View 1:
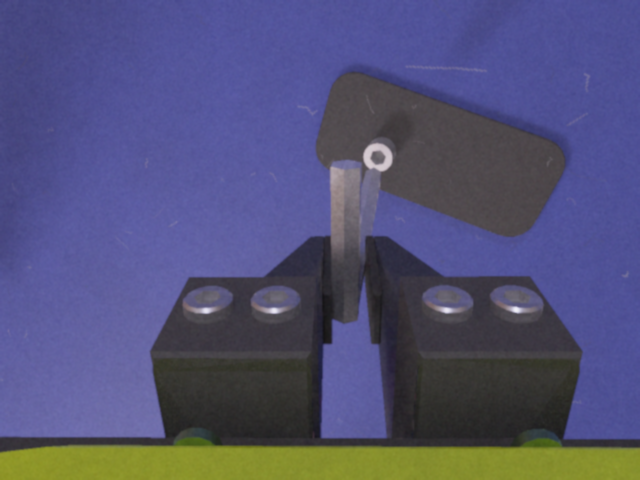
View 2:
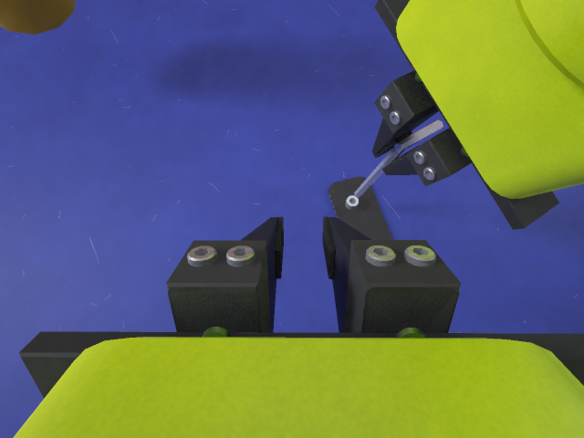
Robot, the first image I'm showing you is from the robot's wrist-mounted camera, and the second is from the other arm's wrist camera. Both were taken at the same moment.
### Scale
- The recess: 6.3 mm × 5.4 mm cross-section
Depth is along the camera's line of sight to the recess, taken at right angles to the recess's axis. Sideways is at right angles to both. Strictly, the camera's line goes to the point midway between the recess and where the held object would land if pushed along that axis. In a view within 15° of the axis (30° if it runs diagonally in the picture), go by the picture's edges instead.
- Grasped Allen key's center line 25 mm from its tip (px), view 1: [367, 201]
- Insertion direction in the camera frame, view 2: [0.02, 0.35, 0.93]
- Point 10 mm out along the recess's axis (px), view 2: [354, 196]
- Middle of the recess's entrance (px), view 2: [352, 200]
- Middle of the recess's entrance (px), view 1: [377, 157]
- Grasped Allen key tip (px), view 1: [373, 175]
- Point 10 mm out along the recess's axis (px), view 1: [372, 166]

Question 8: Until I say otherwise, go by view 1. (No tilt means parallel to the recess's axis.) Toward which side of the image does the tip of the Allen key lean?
Left

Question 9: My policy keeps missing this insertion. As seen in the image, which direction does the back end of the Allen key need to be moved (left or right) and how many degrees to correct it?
Left, 6 degrees

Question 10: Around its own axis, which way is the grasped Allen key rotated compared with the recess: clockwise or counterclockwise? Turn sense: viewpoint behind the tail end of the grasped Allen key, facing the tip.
Counterclockwise
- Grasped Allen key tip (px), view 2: [357, 194]

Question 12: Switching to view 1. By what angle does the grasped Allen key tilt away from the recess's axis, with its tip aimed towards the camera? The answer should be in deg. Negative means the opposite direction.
-6

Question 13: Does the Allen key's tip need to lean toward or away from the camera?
It needs to lean toward the camera.
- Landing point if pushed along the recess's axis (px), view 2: [353, 202]
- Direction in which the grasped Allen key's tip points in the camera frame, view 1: [0.15, -0.42, 0.89]
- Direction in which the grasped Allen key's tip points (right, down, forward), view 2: [-0.09, 0.26, 0.96]
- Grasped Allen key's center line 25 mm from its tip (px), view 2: [367, 183]
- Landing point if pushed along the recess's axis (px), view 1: [383, 159]
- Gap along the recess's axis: 16.7 mm

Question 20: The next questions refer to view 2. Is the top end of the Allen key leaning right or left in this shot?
Right.

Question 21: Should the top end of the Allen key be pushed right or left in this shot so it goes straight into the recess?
Left.
